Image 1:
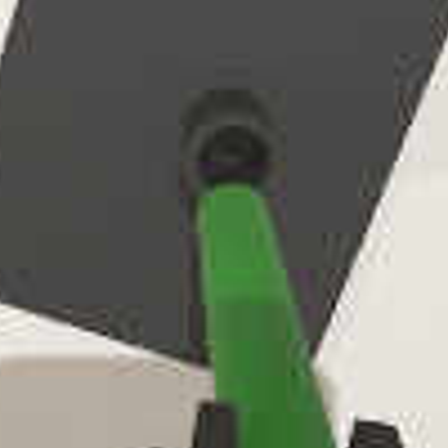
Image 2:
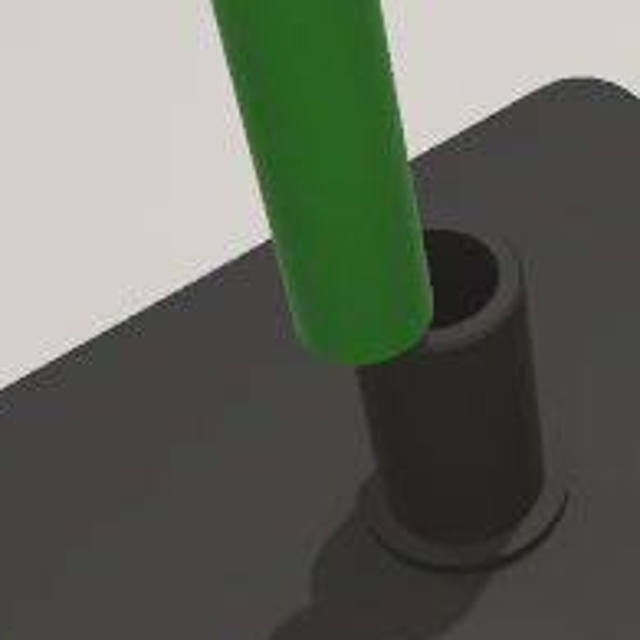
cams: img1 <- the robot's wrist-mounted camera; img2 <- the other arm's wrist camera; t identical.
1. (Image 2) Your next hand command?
Move the grasped tube 5.3 mm to the right and 5.2 mm further from the camera. Then slide it straight in.
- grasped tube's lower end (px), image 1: (232, 217)
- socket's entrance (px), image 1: (233, 161)
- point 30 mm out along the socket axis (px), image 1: (247, 210)
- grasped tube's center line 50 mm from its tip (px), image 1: (253, 325)
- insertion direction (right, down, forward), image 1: [0.10, -0.33, 0.94]
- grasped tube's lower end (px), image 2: (364, 312)
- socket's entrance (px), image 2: (431, 278)
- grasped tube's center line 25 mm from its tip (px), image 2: (305, 43)
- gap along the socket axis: 3.1 mm
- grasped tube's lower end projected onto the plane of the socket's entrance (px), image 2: (370, 341)
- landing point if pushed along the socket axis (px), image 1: (230, 212)

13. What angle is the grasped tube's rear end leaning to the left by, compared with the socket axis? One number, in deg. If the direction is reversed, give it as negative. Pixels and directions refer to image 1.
1
